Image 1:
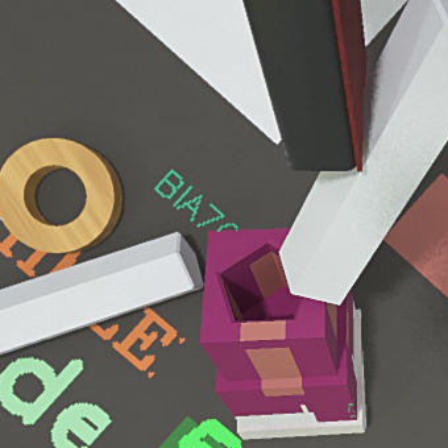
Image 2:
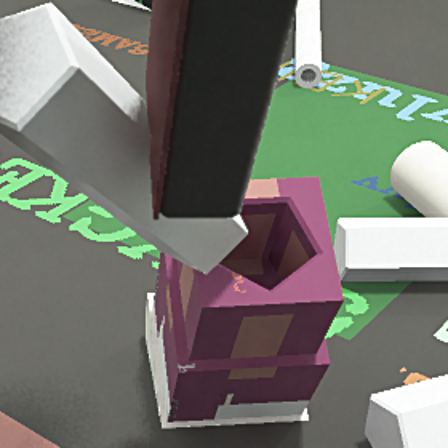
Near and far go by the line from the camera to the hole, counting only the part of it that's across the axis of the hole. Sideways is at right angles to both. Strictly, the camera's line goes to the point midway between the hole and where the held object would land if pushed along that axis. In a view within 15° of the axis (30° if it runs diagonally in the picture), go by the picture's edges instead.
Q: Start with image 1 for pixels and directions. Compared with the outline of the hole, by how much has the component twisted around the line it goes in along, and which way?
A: Clockwise, 3°.
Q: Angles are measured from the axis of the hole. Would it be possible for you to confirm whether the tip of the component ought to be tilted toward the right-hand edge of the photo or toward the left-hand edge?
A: It ought to be tilted toward the right-hand edge.
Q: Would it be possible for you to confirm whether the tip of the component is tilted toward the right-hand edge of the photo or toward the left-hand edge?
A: It is tilted toward the left-hand edge.
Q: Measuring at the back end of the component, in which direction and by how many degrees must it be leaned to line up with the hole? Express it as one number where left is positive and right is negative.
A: +28°
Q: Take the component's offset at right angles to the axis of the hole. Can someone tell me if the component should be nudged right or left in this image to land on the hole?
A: It should be nudged left.
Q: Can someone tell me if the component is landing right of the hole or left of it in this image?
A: It's landing right of it.
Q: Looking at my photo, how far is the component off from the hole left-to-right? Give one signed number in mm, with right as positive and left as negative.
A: +9.1 mm
